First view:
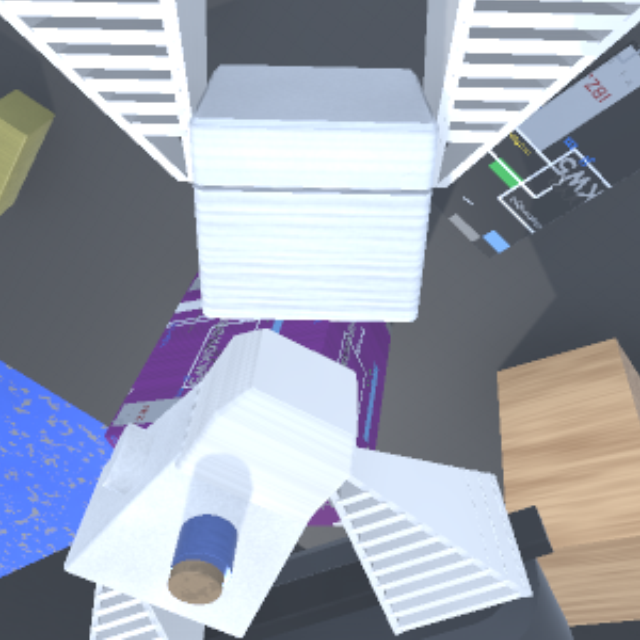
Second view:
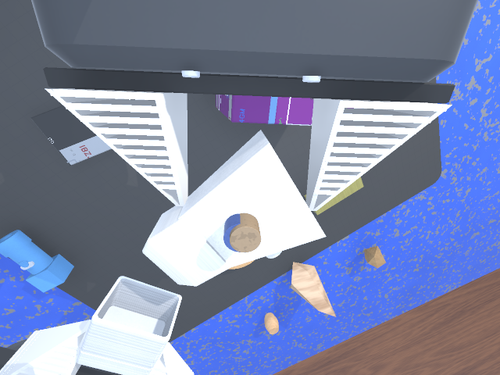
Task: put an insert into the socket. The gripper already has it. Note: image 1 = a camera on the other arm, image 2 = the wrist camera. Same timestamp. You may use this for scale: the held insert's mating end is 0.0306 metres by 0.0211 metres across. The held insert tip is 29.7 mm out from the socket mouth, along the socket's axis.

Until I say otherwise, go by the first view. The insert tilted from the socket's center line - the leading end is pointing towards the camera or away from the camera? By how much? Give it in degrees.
towards, 2°

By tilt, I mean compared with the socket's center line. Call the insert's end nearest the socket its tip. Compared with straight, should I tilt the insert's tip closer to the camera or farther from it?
Farther from the camera.

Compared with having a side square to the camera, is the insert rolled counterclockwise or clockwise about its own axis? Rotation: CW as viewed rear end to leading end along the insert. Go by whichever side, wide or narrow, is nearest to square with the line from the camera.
clockwise

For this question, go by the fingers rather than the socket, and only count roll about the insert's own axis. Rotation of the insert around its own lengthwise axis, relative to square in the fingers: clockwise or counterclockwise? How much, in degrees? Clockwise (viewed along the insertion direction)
counterclockwise, 7°

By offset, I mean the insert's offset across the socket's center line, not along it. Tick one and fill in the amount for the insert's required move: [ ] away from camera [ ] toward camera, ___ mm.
Toward camera, 4.0 mm

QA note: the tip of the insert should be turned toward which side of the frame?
Left

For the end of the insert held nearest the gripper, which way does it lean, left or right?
left

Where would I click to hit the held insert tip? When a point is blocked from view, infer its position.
[308, 379]

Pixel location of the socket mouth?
[311, 272]

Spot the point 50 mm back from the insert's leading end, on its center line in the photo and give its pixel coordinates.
[199, 511]

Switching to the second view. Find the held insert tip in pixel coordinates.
[166, 256]

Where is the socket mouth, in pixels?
[143, 305]

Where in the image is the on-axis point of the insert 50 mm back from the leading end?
[259, 201]

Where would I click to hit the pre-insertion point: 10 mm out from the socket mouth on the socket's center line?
[149, 292]

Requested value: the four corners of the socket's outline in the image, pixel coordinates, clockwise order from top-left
[121, 277], [180, 296], [167, 337], [95, 317]

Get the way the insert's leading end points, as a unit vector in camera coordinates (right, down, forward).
[-0.84, 0.51, 0.17]

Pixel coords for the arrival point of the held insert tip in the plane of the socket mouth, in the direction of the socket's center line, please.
[146, 298]

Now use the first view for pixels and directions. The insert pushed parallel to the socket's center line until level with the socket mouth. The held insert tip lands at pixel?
[311, 258]
